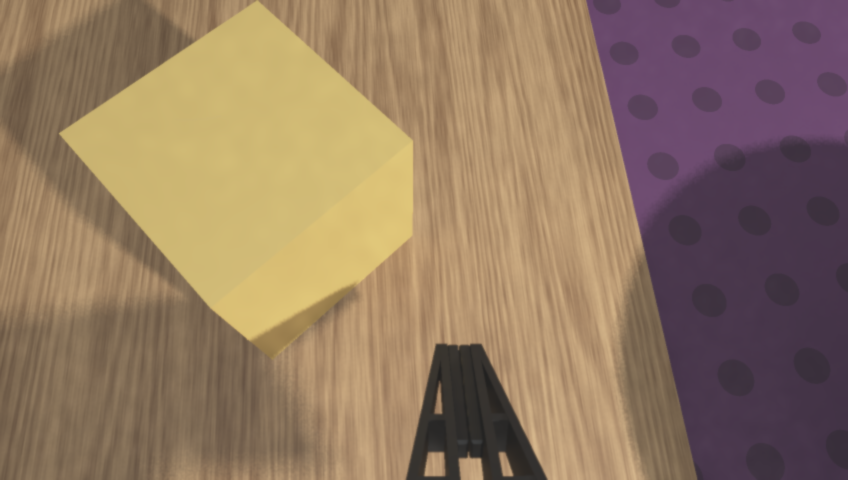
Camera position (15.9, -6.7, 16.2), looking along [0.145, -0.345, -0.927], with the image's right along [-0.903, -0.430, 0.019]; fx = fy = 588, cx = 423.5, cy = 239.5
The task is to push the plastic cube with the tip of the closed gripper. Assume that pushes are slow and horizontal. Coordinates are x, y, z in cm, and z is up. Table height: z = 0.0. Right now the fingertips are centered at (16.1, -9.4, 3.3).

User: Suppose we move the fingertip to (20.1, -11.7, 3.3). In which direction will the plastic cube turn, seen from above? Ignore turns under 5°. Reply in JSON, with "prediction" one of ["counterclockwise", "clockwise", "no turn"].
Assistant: {"prediction": "counterclockwise"}

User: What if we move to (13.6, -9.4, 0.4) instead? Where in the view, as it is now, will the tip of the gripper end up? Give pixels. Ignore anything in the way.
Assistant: (539, 415)

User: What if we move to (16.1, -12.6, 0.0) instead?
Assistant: (495, 275)
